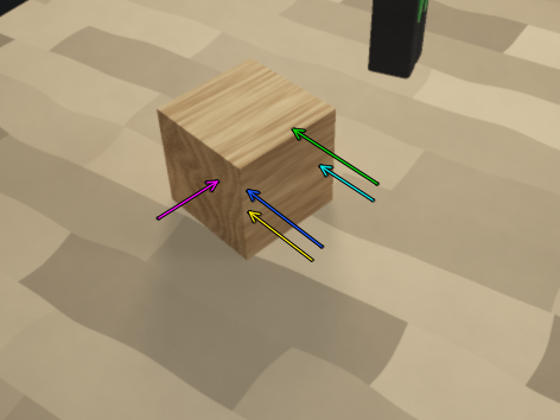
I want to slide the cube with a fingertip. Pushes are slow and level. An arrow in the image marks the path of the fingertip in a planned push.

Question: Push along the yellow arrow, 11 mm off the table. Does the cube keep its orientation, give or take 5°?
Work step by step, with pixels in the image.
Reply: The push goes from [312, 260] to [249, 212].
In the image, it goes mostly left.
The center of mass is at [249, 156]. Projected to the push's height, it's at [250, 182].
The push's line passes below the center of mass.
Pushing left, below the center of mass, turns it clockwise.
Answer: No
